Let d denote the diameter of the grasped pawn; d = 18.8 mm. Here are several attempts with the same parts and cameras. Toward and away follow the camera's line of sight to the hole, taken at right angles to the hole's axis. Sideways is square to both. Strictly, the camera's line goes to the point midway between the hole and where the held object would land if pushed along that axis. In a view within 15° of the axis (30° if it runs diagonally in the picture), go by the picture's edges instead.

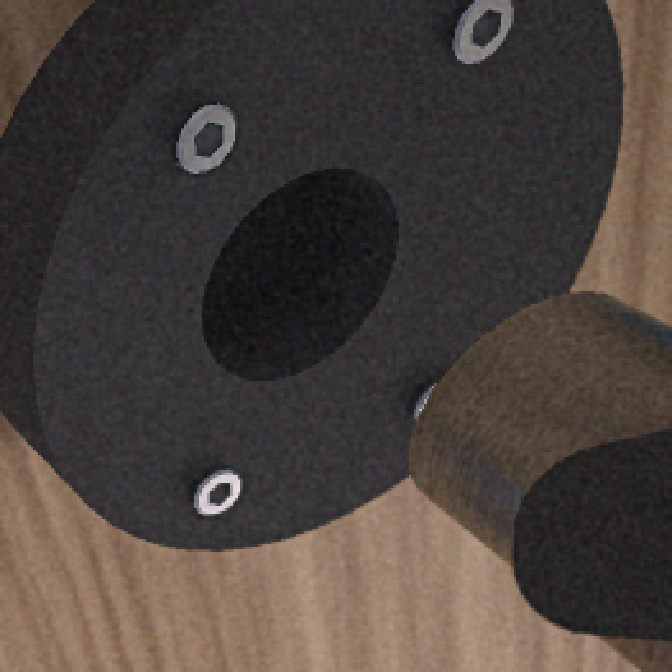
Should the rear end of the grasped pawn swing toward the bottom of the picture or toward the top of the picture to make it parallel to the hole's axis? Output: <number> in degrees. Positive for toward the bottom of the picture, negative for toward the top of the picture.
-4
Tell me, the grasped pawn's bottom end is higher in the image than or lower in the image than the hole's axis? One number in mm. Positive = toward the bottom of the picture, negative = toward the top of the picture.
0
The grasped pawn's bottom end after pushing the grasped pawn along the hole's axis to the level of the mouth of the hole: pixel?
x=335, y=304

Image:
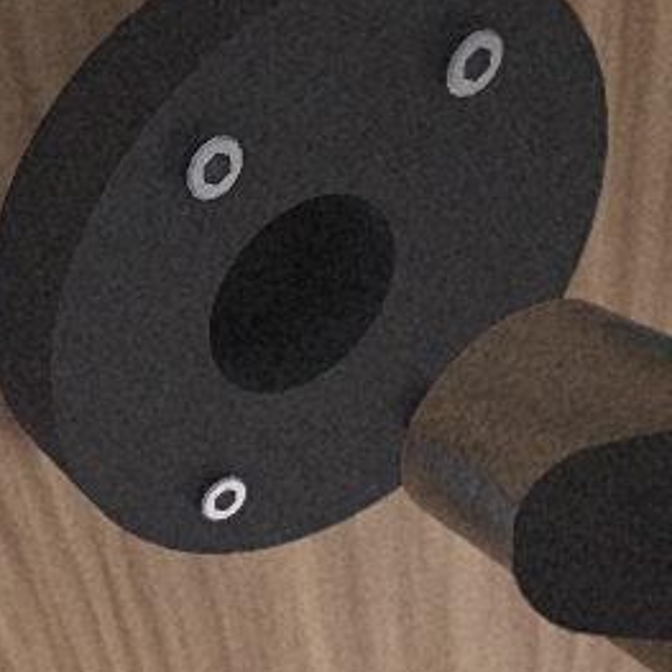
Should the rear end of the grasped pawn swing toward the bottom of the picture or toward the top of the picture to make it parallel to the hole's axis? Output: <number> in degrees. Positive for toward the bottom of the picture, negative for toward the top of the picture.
0
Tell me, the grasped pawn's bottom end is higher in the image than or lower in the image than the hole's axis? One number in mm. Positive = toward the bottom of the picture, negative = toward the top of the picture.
0
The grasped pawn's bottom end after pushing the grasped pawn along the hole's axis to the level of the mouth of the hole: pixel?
x=302, y=298

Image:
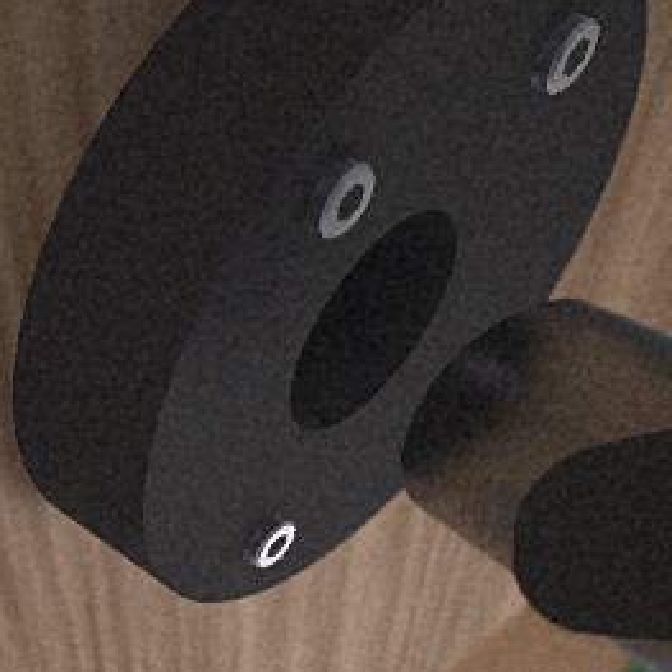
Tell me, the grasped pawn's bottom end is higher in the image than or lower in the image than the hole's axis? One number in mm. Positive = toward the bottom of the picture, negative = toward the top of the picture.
2
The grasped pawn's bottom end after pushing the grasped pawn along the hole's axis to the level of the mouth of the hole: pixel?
x=363, y=345

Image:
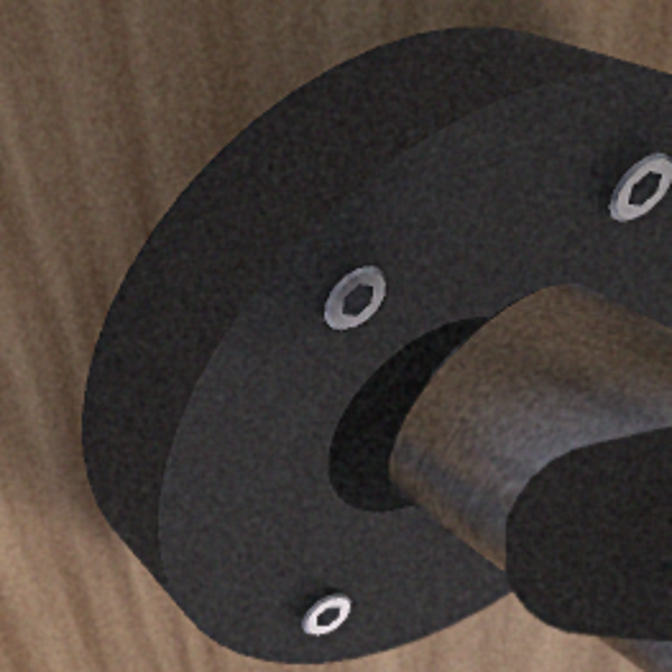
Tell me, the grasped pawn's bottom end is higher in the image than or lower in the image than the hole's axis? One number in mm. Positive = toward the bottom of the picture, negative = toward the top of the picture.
-4
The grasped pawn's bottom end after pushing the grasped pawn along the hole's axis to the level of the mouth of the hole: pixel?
x=390, y=333

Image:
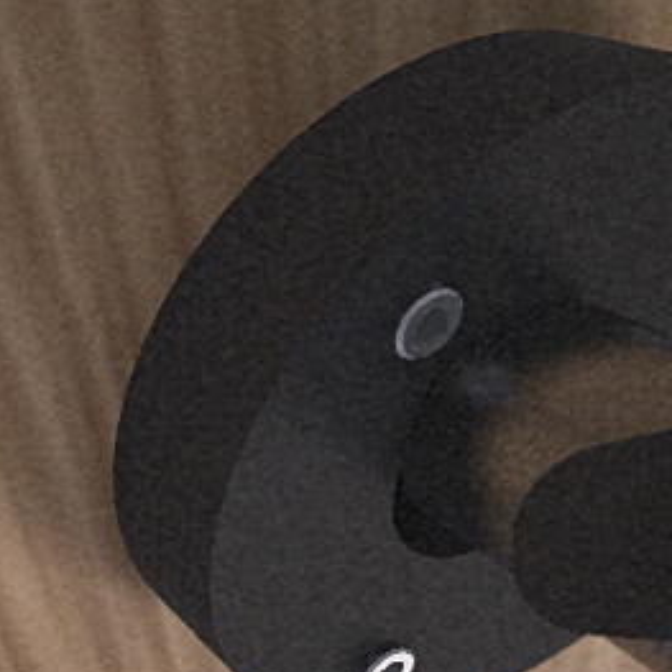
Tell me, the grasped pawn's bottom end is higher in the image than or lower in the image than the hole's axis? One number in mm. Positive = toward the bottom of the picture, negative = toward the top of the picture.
-3
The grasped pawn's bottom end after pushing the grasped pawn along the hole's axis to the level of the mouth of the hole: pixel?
x=498, y=408

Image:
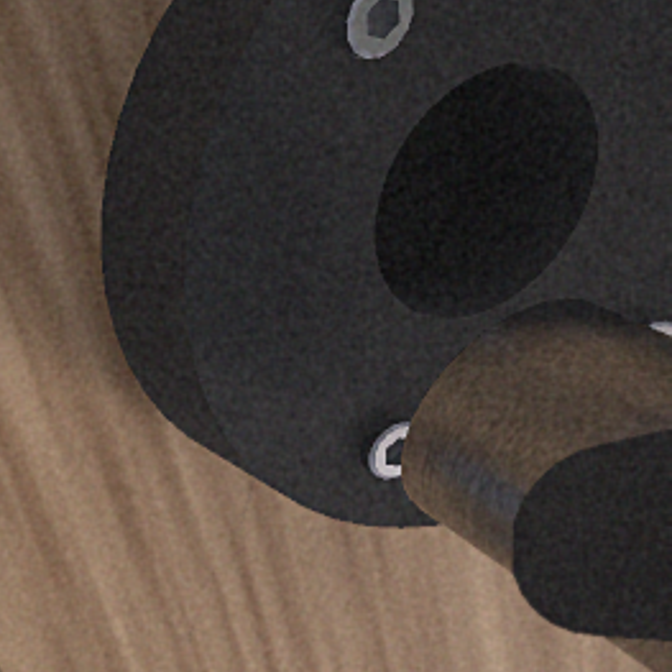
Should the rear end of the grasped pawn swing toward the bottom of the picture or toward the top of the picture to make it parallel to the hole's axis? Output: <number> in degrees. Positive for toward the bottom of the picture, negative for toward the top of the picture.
-7
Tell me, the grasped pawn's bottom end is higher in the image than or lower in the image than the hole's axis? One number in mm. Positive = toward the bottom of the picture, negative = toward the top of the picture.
15
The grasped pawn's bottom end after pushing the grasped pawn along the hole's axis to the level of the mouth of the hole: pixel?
x=407, y=375

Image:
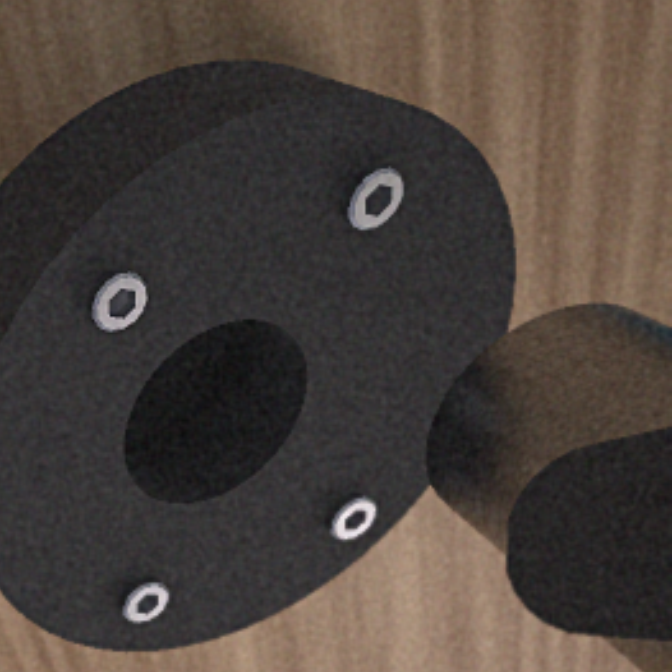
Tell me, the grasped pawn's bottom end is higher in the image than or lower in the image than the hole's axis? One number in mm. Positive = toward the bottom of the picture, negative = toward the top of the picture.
-15
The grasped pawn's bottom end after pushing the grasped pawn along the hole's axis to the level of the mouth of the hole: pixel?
x=355, y=313

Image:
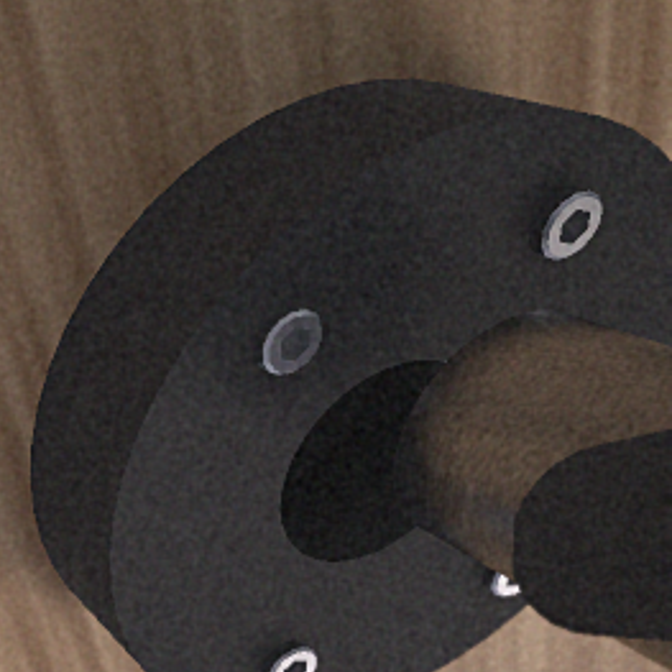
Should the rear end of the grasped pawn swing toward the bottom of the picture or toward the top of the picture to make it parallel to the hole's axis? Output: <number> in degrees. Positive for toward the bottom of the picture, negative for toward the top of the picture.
3
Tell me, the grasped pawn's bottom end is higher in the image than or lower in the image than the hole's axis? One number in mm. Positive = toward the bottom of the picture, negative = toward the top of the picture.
-7
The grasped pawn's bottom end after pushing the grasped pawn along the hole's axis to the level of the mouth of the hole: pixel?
x=416, y=387
